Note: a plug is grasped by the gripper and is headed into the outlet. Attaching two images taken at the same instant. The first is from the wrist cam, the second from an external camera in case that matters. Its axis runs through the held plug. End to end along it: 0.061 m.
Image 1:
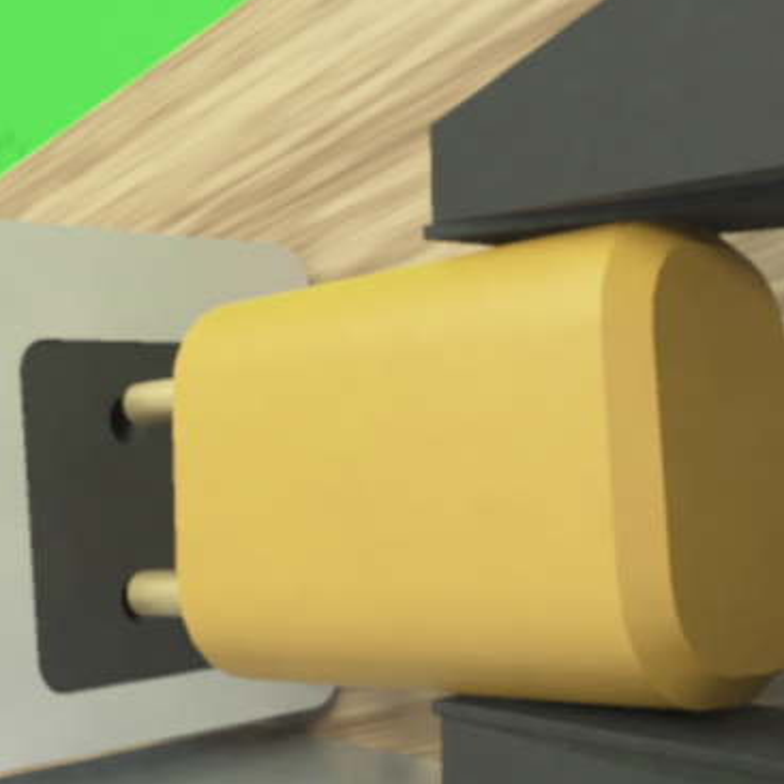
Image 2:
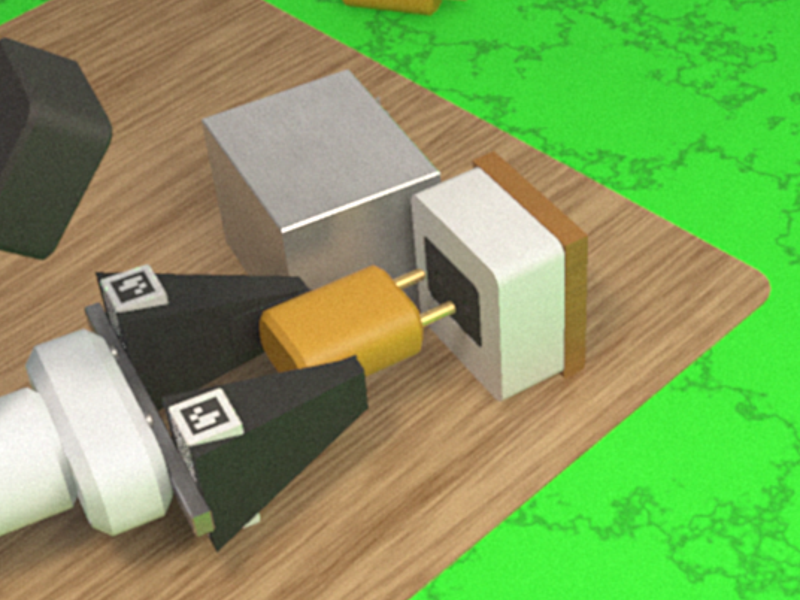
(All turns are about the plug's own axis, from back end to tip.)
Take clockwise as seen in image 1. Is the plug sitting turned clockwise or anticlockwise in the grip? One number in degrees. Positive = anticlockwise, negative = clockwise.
-4
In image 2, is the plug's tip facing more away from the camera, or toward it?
away
